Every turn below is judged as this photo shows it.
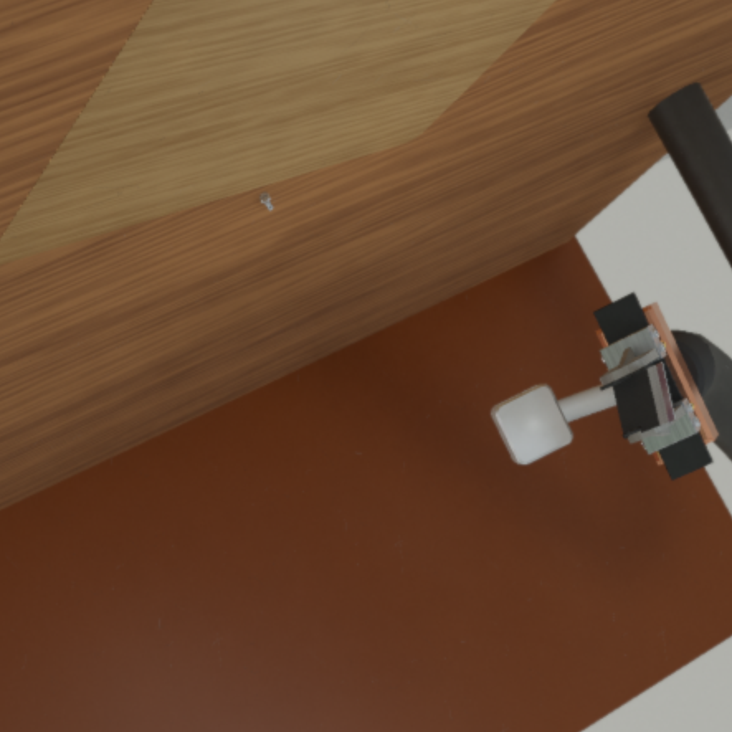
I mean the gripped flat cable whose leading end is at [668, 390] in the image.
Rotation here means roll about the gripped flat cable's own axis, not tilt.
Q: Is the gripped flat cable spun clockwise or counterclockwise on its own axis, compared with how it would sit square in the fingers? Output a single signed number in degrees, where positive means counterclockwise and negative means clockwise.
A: -16.6
